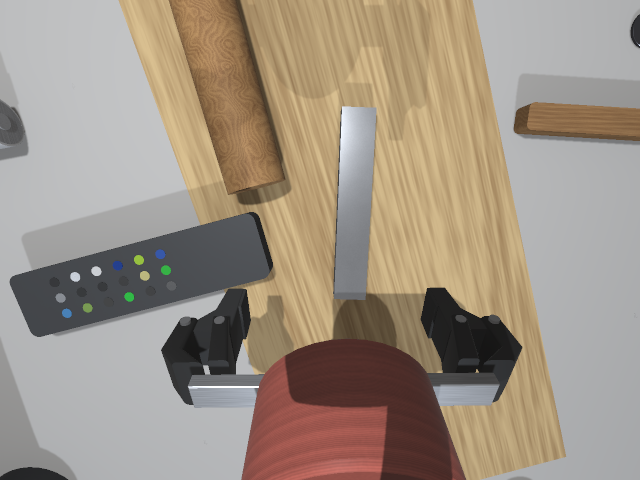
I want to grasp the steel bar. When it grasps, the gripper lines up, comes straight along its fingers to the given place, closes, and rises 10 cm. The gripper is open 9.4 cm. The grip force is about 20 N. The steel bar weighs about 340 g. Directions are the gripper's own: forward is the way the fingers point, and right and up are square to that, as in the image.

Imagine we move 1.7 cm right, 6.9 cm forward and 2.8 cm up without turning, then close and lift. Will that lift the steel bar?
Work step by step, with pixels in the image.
Open fingertips: (287, 206) and (424, 205)
Their height above the table: 2.2 cm
Way in: clear.
Between the pads: nothing. They close 0.5 cm short of it.
Answer: No.

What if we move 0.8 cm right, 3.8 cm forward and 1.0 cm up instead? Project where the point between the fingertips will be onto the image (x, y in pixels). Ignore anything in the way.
(346, 252)

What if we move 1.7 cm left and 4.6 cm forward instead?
(307, 259)
